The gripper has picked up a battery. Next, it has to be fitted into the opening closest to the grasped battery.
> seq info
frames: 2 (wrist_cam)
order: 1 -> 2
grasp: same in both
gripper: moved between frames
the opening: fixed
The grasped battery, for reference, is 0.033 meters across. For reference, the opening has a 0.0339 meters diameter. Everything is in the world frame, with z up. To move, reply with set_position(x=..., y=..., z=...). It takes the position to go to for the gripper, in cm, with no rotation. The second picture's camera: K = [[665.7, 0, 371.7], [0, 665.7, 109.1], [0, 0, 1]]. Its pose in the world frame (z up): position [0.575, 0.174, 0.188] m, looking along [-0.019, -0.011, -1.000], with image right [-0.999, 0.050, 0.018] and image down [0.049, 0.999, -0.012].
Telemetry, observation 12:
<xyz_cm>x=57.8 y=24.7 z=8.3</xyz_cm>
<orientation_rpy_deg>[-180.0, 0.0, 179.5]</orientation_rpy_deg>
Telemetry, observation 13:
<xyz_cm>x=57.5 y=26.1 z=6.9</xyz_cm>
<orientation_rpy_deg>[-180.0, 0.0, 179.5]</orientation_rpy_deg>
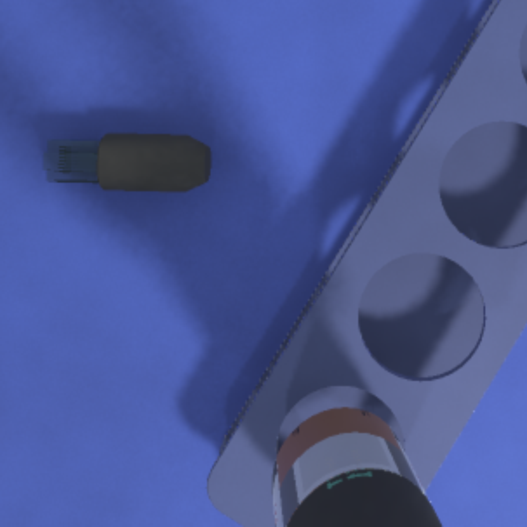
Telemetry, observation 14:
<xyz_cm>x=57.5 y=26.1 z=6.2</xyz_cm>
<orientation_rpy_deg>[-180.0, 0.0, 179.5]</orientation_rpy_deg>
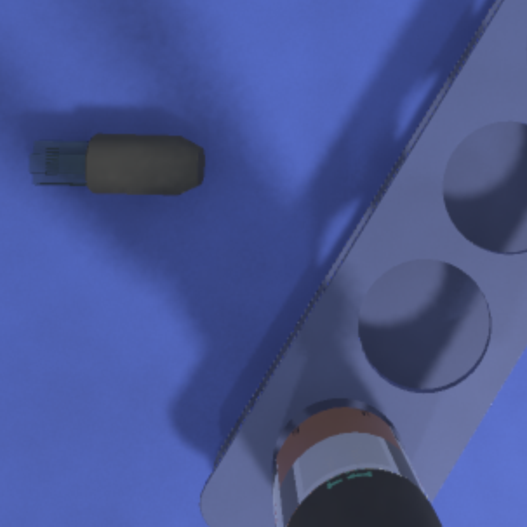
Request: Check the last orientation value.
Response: [-180.0, 0.0, 179.5]
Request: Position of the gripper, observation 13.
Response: x=57.5 y=26.1 z=6.9
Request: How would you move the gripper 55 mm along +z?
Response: set_position(x=57.5, y=26.1, z=11.7)
